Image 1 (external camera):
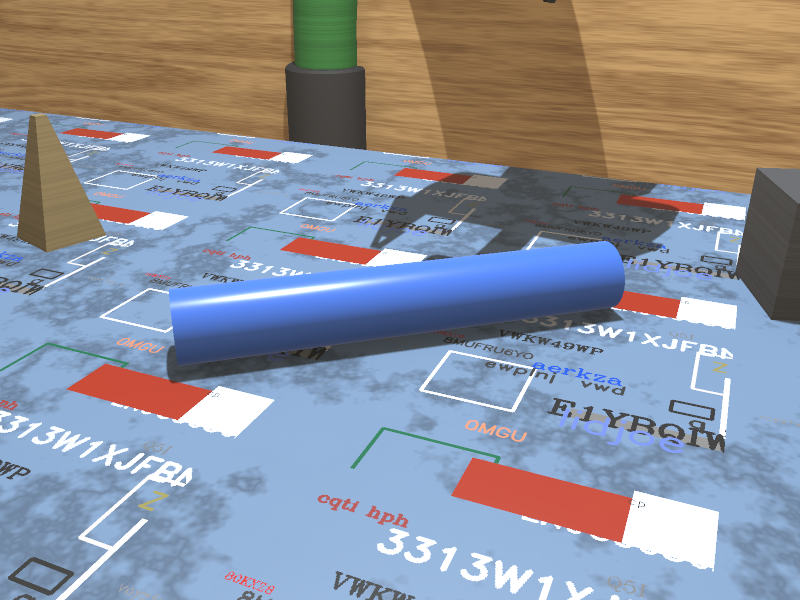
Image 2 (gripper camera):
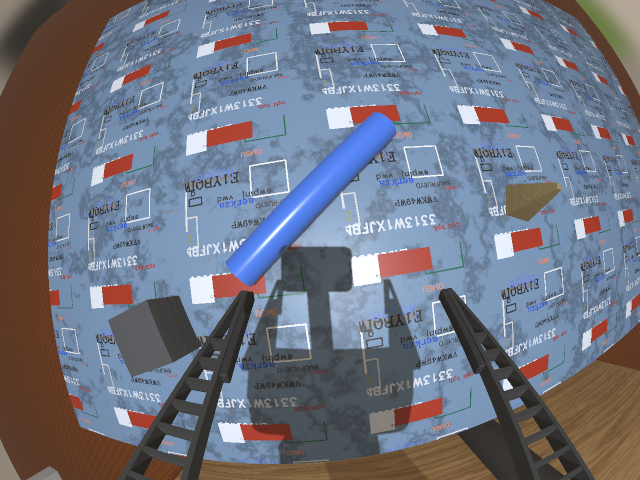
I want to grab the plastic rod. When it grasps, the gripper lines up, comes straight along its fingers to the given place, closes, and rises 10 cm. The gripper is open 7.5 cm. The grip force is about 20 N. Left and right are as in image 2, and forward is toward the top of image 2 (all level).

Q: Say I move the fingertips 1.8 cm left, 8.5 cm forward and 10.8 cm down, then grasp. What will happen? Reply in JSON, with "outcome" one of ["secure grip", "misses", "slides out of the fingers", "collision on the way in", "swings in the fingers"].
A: {"outcome": "slides out of the fingers"}
